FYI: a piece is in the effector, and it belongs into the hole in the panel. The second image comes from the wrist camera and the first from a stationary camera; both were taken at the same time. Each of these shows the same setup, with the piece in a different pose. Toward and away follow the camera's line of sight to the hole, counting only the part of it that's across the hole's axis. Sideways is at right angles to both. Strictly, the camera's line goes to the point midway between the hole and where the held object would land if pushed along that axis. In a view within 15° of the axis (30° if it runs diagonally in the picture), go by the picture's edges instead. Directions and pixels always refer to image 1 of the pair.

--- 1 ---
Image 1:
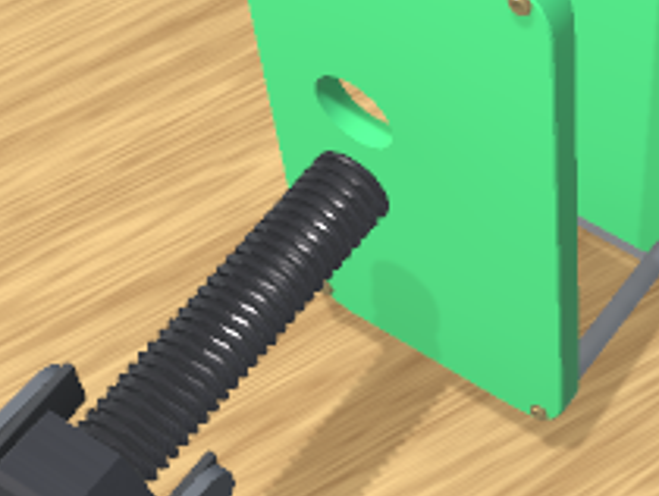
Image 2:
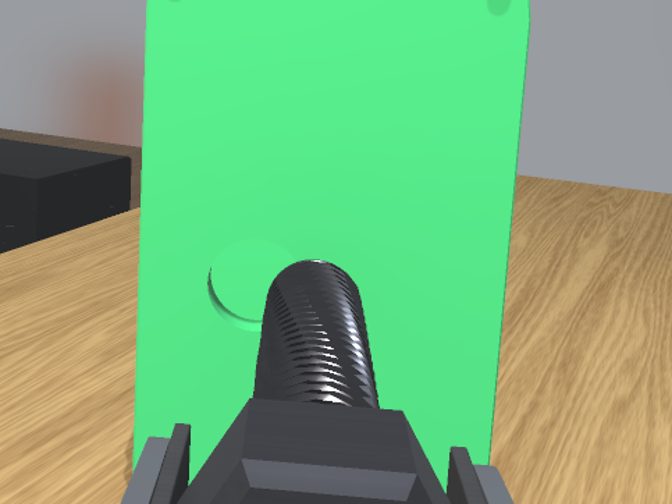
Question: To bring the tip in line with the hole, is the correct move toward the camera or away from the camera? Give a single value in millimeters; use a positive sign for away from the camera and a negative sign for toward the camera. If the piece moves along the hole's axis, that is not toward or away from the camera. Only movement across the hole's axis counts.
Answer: 6.1

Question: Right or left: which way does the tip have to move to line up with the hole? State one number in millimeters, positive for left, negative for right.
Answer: 8.3
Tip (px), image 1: (355,182)
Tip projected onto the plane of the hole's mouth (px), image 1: (398,132)
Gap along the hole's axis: 12.8 mm

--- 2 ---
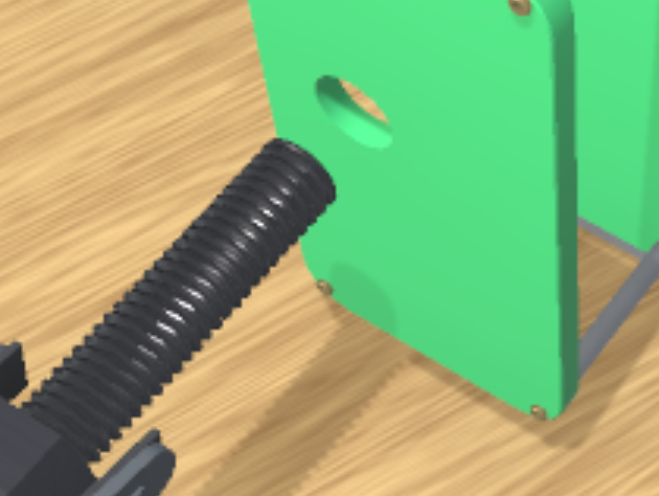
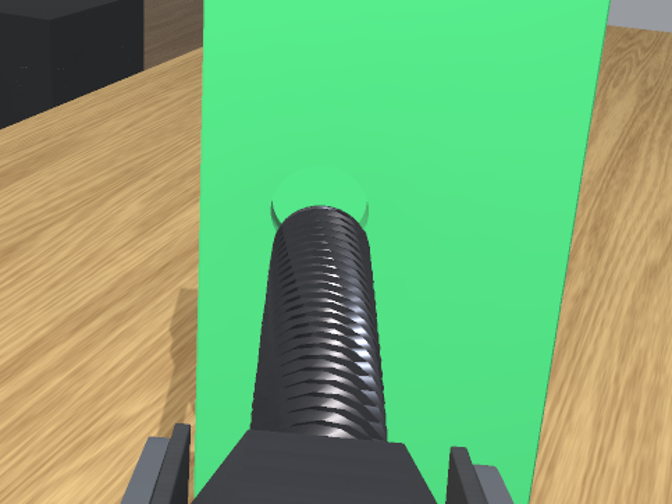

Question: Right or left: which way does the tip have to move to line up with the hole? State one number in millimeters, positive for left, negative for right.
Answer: 0.1
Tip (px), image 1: (303,169)
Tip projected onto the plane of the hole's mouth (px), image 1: (354,112)
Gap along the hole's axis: 14.8 mm

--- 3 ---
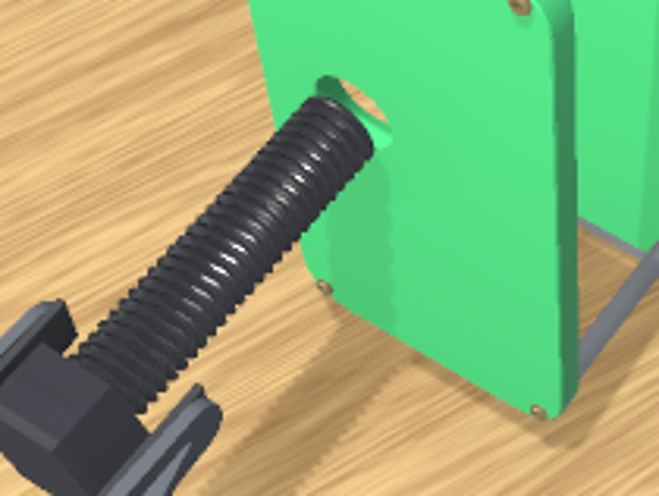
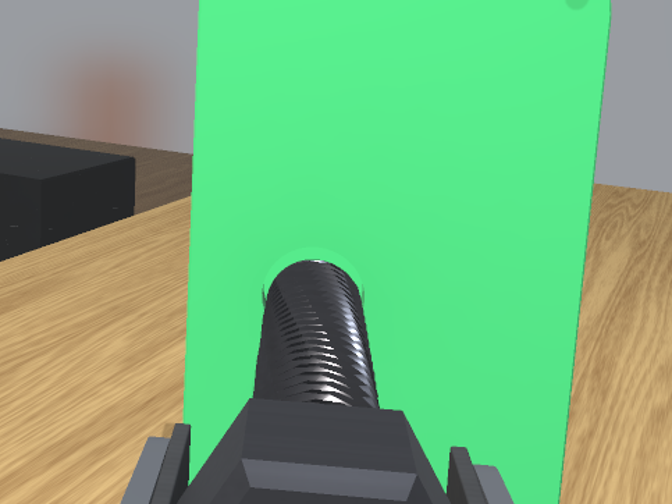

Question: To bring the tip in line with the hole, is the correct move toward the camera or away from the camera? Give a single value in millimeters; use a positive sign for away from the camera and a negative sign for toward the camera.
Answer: 0.0

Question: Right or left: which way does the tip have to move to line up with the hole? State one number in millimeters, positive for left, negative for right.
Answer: 0.0
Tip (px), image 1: (341,126)
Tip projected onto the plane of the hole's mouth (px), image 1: (353,112)
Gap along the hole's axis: 3.7 mm

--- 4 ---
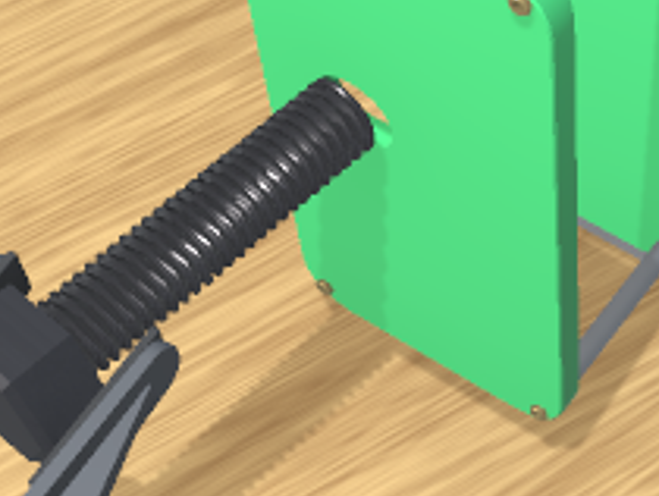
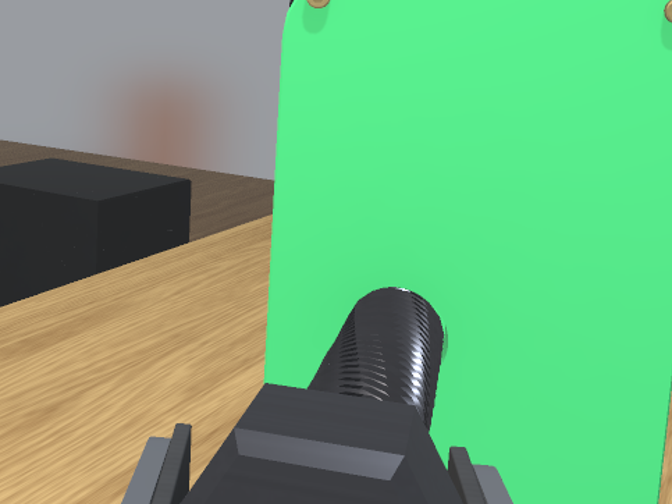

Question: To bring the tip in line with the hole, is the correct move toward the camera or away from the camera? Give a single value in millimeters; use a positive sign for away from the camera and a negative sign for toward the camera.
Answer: 1.5

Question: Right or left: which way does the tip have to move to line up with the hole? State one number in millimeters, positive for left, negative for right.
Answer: -1.1
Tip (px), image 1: (345,112)
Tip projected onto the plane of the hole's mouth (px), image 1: (351,105)
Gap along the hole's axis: 1.9 mm

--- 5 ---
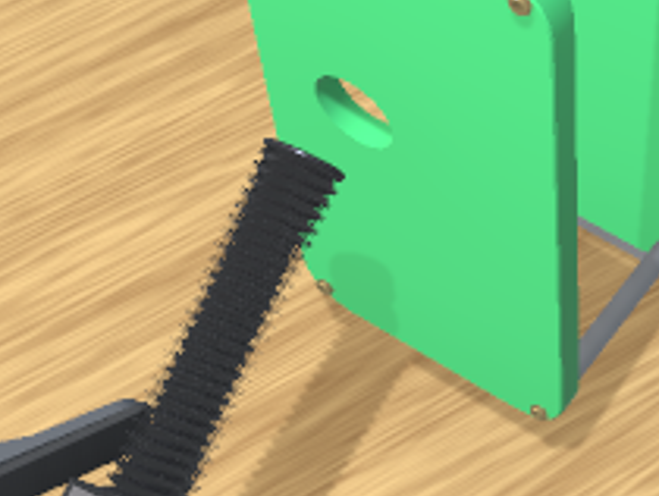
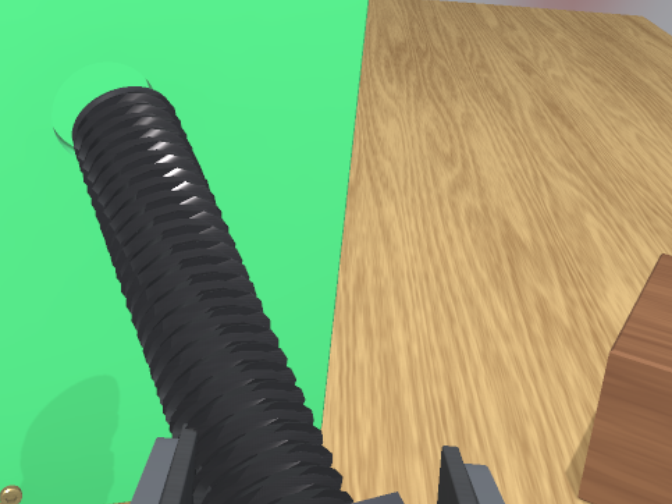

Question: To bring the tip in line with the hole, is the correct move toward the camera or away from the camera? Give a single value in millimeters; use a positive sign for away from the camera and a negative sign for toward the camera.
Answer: 2.5

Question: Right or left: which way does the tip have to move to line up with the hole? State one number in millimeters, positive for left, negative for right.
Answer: -1.1
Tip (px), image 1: (305,155)
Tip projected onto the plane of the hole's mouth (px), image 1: (352,103)
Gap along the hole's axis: 13.6 mm

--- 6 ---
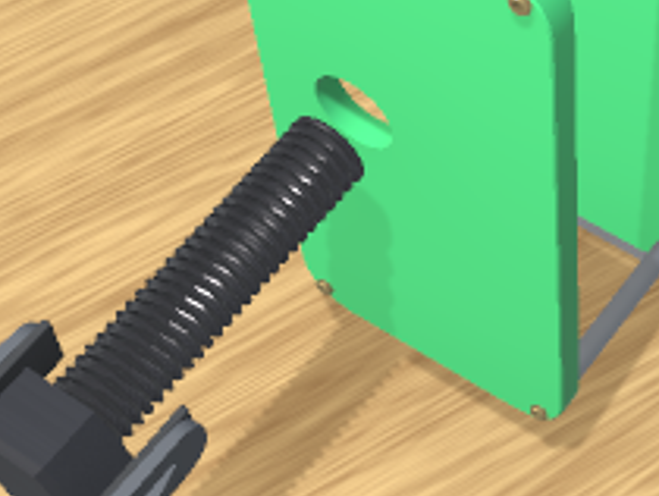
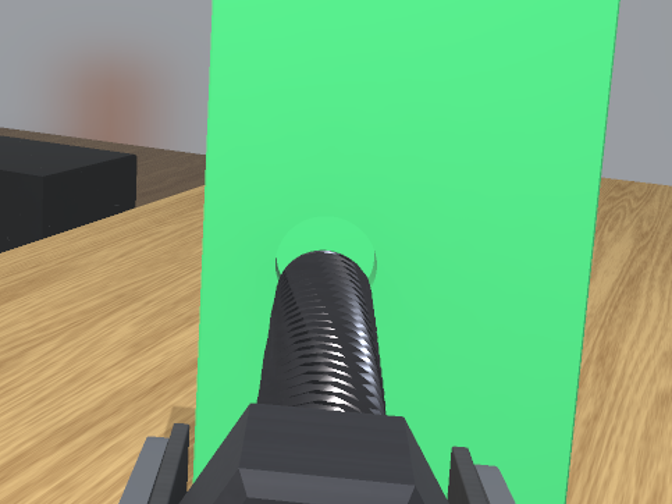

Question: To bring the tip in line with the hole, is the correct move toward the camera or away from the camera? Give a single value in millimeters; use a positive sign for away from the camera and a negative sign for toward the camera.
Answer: -2.8
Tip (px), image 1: (331,146)
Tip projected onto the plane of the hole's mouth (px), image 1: (353,121)
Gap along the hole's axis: 6.6 mm
